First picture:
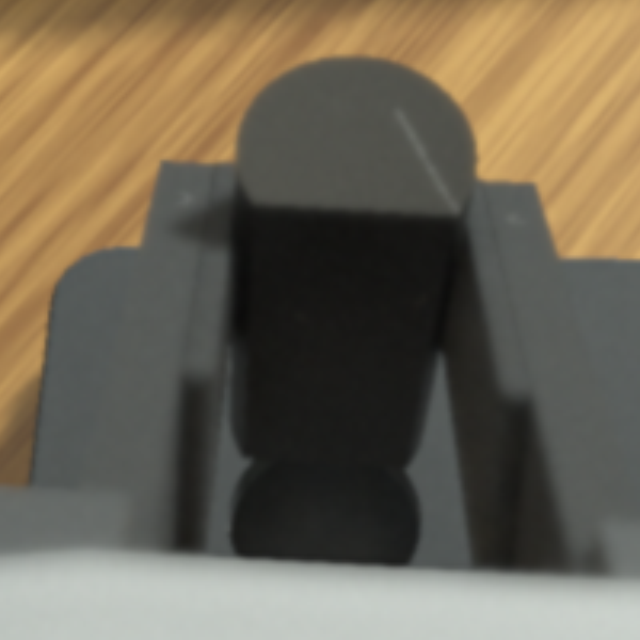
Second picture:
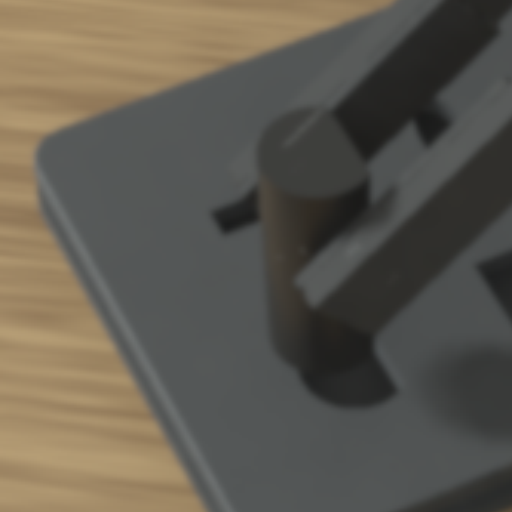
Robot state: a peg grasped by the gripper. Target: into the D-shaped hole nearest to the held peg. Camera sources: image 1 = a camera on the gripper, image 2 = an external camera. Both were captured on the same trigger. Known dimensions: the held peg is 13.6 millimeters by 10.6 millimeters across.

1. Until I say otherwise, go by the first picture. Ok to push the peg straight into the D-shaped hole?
No. Tilt the peg's upper end 3° left, pivoting on its tip. Shift the peg 4 mm toward the camera. Then slide it straight in.
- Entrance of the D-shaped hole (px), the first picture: (324, 518)
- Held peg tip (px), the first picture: (327, 413)
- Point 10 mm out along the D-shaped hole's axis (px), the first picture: (324, 455)
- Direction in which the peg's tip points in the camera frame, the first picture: [-0.05, 0.54, 0.84]
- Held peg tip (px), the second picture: (325, 329)
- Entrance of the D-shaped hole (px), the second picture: (354, 361)
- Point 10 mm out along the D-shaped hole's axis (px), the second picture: (354, 312)
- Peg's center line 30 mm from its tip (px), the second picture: (317, 158)
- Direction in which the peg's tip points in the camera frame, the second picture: [0.03, 0.64, 0.77]
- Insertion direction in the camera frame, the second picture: [0.00, 0.60, 0.80]
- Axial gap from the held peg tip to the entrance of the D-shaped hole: 9 mm
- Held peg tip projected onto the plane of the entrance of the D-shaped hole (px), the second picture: (325, 372)
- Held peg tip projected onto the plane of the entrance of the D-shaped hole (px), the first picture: (327, 469)
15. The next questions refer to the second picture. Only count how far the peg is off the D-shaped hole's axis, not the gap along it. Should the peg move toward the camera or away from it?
away
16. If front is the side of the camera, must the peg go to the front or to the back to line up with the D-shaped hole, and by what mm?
To the back, 2 mm.
